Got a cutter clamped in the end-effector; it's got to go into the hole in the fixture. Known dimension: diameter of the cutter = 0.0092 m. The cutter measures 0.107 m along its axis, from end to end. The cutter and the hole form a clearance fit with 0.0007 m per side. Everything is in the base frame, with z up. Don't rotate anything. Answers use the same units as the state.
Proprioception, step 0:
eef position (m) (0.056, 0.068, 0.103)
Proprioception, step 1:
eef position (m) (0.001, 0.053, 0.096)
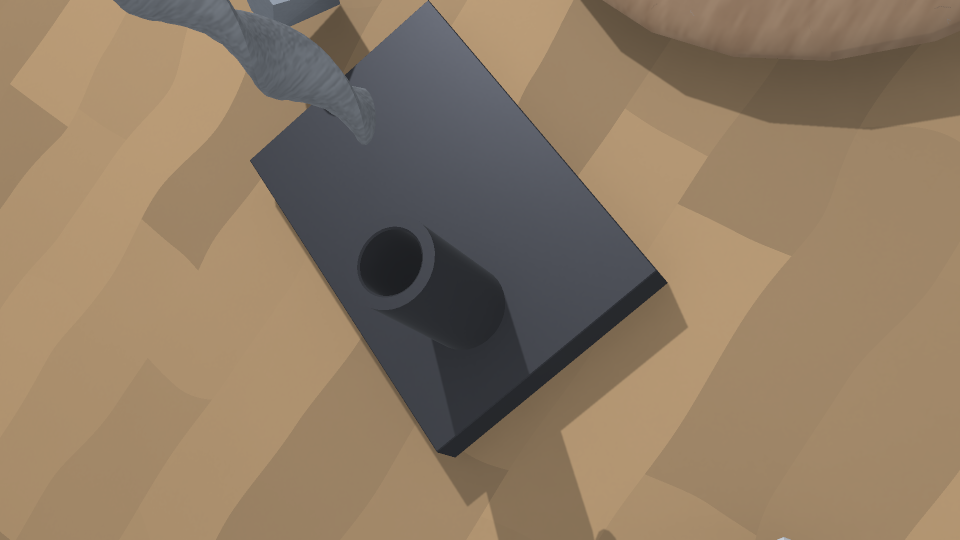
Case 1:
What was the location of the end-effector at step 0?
(0.056, 0.068, 0.103)
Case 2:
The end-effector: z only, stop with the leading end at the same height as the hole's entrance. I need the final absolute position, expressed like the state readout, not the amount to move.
(0.001, 0.053, 0.079)
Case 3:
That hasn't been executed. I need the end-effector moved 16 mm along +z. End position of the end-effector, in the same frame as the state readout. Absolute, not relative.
(0.001, 0.053, 0.112)
